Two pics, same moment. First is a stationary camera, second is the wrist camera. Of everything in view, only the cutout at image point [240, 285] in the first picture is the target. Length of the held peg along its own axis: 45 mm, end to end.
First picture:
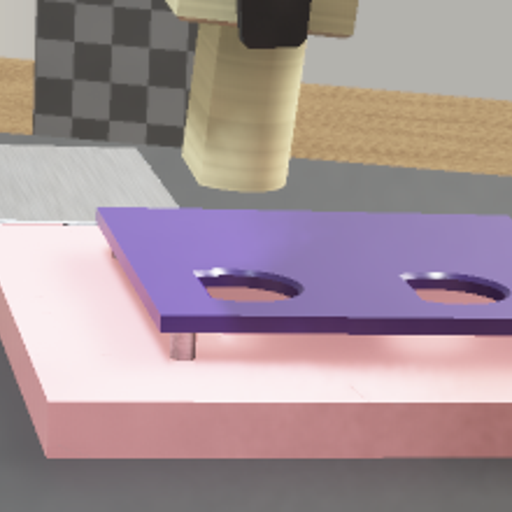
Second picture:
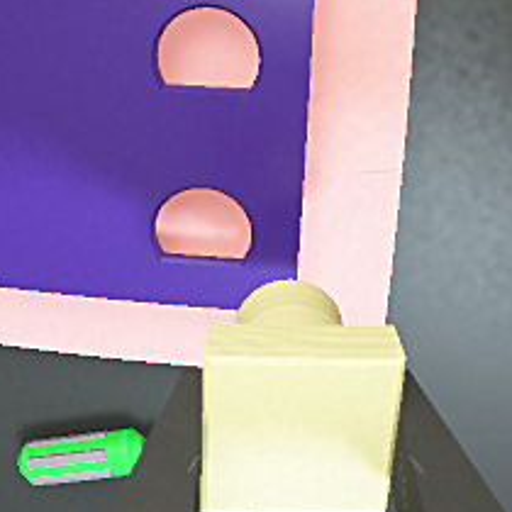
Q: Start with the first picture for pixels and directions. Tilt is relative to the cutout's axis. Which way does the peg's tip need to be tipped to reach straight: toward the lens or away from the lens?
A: Toward the lens, by 3°.
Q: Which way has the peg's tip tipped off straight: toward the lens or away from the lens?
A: Away from the lens, by 3°.
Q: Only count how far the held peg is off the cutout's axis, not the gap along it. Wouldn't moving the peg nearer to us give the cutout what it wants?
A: No
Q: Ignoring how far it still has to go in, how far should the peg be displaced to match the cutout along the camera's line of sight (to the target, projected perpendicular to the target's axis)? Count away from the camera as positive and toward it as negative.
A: +23.4 mm
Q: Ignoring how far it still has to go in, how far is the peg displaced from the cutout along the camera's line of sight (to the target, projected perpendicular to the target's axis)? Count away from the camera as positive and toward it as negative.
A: -23.4 mm
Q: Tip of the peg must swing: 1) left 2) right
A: 2
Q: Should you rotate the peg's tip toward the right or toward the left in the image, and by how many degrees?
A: Toward the right, 5°
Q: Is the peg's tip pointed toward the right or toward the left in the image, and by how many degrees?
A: Toward the left, 5°
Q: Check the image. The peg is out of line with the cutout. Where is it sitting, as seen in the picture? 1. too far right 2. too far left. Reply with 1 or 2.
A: 2
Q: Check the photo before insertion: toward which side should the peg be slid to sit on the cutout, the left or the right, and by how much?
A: The right, 4.1 mm
